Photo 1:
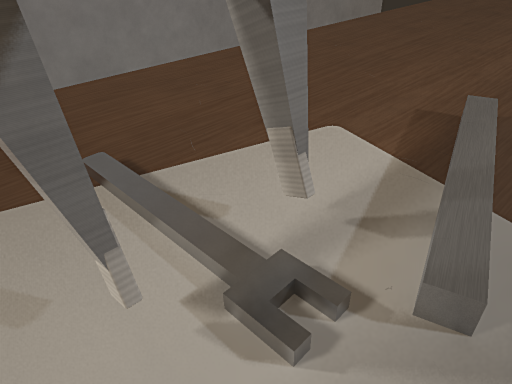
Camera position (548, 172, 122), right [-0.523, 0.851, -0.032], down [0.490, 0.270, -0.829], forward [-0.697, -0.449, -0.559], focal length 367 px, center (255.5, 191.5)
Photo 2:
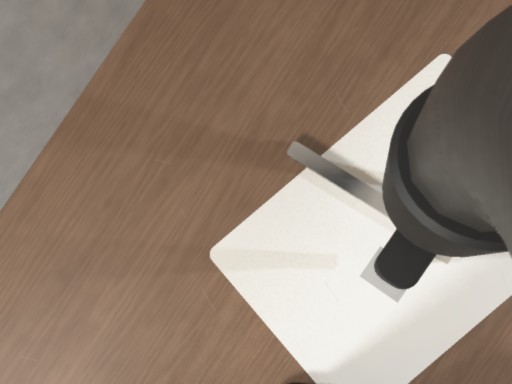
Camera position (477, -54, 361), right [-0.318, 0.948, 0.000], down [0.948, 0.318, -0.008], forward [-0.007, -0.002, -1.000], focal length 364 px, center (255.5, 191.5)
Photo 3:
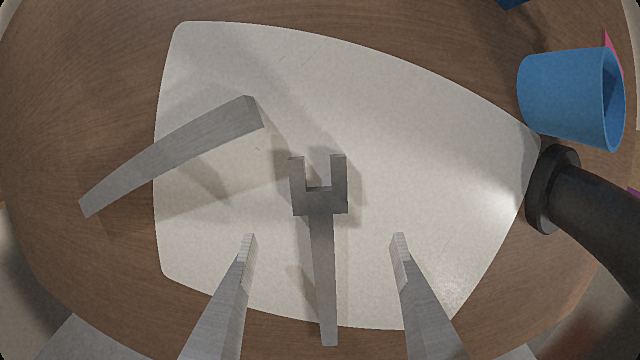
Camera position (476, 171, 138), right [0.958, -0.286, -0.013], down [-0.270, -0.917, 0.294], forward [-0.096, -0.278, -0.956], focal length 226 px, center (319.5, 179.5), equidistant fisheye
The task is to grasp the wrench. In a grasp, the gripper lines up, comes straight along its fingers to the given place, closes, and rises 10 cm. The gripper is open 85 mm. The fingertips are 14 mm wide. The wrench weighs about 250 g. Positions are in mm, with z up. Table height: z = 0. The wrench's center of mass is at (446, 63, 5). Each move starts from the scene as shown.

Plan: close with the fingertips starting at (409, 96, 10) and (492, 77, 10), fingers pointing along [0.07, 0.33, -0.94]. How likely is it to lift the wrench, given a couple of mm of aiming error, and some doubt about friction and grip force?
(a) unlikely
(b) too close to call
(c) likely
b

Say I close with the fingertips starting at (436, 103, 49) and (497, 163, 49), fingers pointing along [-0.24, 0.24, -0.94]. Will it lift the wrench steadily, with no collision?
No

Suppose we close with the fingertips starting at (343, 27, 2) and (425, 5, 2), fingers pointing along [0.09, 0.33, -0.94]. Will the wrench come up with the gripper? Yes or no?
No
